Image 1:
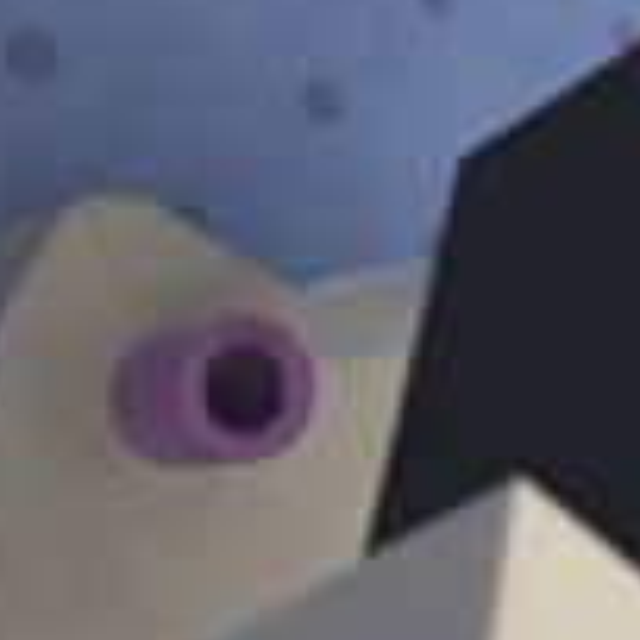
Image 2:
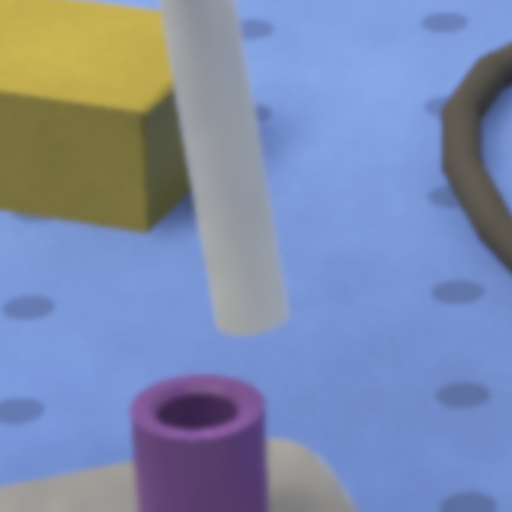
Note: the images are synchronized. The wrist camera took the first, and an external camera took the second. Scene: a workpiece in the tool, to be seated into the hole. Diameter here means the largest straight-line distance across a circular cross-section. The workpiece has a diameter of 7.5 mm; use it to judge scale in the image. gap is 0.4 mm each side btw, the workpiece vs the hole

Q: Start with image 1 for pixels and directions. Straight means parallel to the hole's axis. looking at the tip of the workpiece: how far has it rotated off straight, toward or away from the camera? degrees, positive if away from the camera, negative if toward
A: +7°

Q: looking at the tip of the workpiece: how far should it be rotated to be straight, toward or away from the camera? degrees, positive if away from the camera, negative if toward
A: -7°

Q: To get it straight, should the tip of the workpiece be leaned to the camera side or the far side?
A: Lean it 7° to the camera side.

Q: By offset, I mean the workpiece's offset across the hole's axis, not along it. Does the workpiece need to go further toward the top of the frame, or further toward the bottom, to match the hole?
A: Further toward the bottom

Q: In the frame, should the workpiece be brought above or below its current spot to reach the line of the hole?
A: Below

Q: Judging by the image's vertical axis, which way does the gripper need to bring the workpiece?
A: Down

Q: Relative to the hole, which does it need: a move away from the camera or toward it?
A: toward

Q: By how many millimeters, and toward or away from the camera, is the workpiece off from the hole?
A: 3.9 mm away from the camera.
